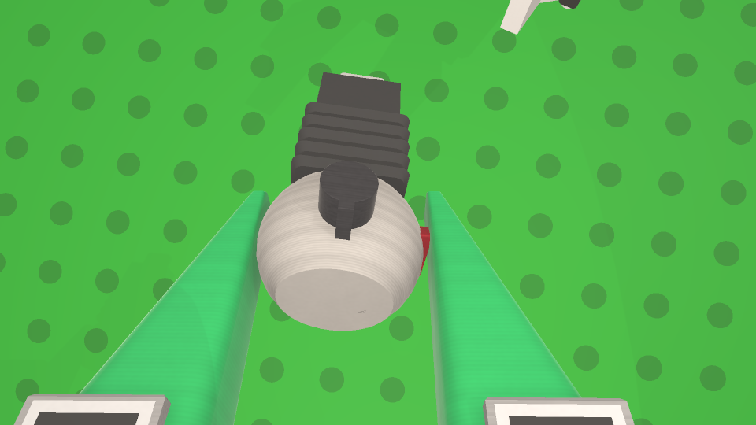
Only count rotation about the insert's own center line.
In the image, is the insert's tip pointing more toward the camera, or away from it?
away
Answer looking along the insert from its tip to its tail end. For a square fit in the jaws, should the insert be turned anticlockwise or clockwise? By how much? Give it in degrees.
clockwise, 8°
